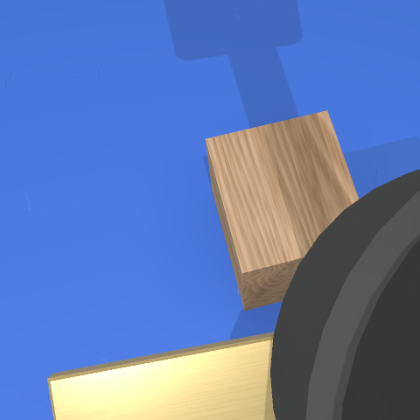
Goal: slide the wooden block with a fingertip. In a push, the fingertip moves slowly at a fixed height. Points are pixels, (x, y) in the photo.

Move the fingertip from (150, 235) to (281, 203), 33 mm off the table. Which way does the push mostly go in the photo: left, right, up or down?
right

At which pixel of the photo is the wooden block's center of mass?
(285, 212)

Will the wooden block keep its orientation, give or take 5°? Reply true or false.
true
